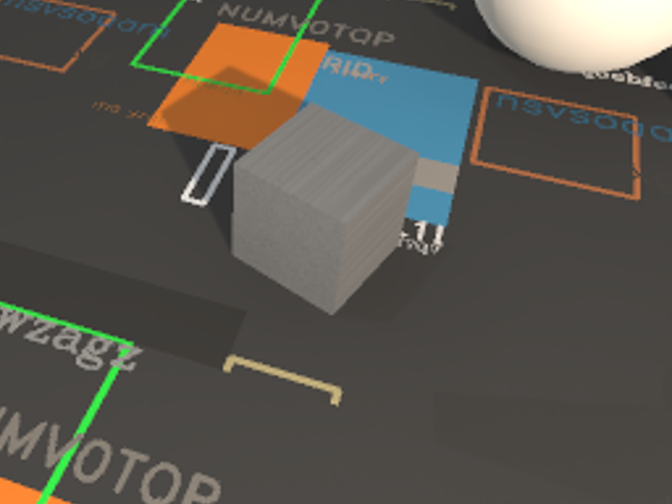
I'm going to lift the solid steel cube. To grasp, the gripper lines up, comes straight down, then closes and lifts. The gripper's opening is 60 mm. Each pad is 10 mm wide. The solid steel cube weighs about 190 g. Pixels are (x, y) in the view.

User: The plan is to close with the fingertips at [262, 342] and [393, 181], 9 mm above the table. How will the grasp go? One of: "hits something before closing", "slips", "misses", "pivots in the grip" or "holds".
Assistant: holds
